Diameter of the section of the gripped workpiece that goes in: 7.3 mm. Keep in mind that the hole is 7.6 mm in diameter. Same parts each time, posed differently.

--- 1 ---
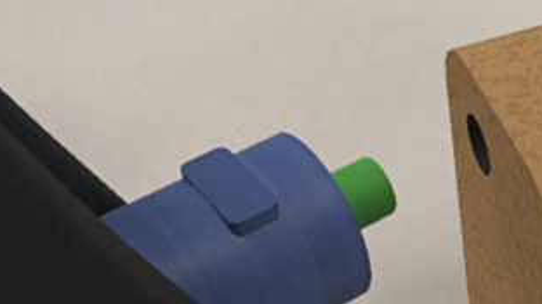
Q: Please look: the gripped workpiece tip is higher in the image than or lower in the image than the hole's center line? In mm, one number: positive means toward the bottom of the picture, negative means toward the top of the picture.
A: 1.1

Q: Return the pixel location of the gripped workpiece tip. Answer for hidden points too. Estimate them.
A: [379, 184]

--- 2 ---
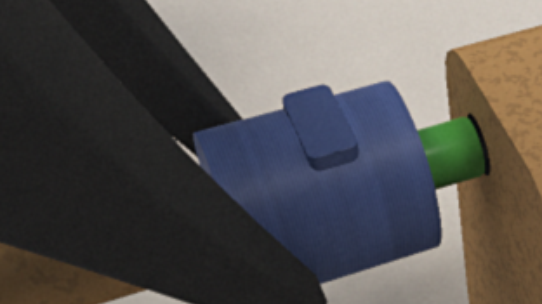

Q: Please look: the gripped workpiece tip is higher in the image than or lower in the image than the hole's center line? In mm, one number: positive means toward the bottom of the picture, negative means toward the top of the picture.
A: 0.0

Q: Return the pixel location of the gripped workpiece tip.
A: [474, 145]

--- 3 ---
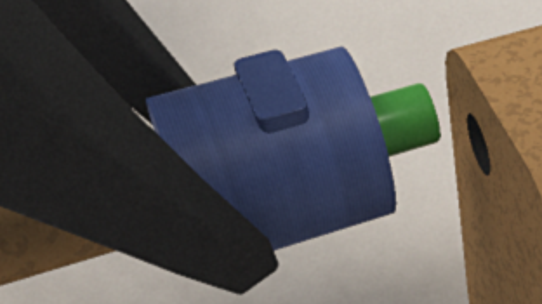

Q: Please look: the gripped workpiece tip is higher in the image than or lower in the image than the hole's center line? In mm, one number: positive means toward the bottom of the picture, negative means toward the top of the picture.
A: -5.2

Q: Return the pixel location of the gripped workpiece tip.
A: [430, 112]

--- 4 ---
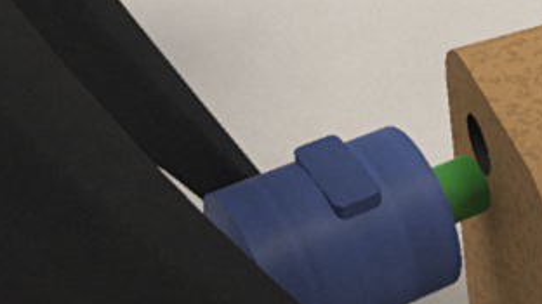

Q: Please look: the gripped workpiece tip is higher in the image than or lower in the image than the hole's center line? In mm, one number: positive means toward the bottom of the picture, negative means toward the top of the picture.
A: 4.1

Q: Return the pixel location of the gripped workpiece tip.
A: [476, 182]

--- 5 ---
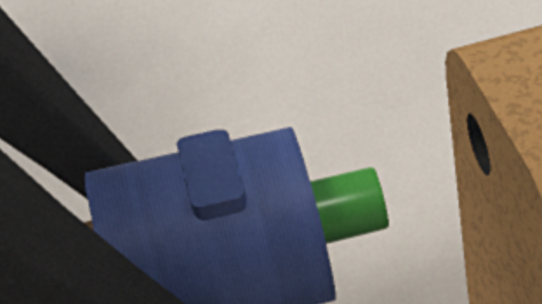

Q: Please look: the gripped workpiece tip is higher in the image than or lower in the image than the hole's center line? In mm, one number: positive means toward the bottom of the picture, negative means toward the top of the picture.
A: 2.6

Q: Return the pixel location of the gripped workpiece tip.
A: [381, 197]

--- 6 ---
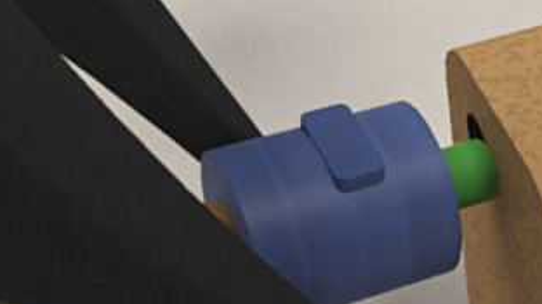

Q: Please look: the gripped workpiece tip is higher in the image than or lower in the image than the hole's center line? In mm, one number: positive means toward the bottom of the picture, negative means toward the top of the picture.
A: 2.9

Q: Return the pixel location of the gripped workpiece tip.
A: [485, 168]

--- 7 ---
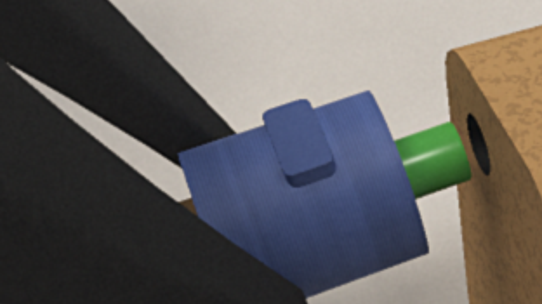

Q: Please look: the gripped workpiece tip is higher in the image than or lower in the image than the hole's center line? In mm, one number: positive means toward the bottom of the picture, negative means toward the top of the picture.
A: 0.1

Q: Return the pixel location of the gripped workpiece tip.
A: [460, 150]
